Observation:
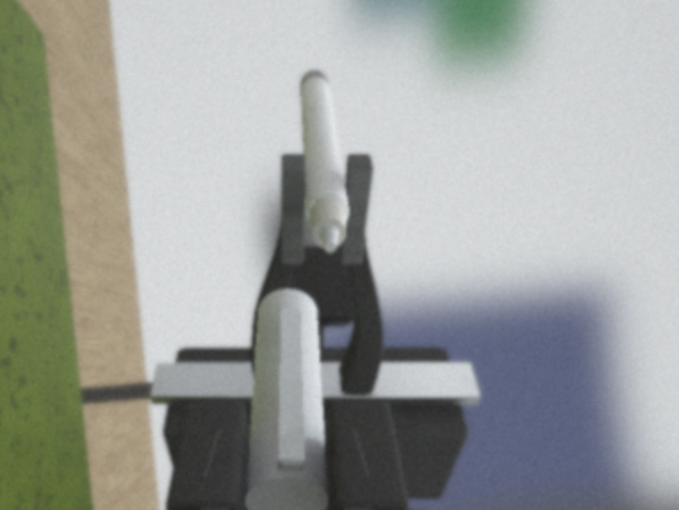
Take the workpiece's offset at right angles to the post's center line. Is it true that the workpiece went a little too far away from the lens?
No
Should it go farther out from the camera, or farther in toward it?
Farther out from the camera, 1 mm.
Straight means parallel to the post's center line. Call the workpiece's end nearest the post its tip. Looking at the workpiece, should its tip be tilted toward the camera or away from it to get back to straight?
toward
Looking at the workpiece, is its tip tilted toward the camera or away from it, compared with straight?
away
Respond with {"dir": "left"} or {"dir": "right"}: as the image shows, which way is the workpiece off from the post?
{"dir": "left"}
